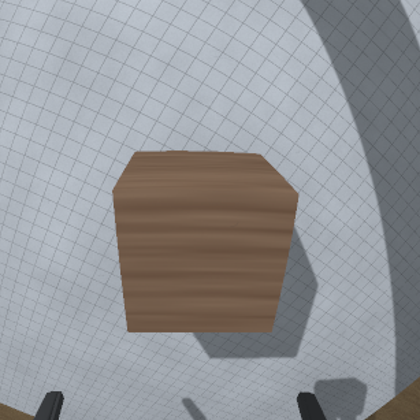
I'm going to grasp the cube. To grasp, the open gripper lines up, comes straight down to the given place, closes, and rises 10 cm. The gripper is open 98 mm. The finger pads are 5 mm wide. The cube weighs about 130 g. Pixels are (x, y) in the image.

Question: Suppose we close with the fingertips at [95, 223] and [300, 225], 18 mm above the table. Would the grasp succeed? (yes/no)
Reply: yes
